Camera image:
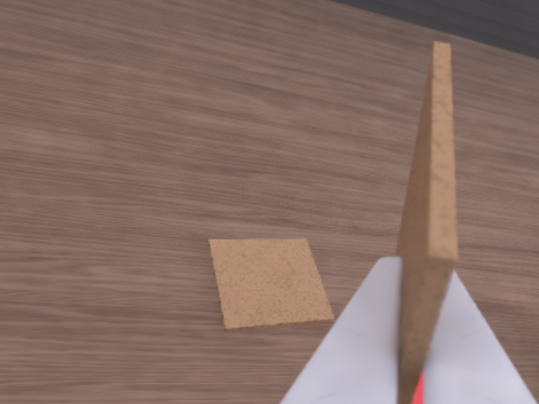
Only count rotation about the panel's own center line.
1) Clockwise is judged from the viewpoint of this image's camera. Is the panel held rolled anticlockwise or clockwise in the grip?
Clockwise

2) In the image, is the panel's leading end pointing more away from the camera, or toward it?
Away

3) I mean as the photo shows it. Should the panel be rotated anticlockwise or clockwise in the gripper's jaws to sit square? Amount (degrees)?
Anticlockwise, 8.3°
